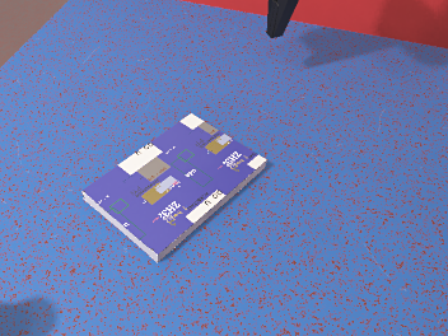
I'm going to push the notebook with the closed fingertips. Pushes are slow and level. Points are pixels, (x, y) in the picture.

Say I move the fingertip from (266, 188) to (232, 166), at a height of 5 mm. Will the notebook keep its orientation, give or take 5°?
No
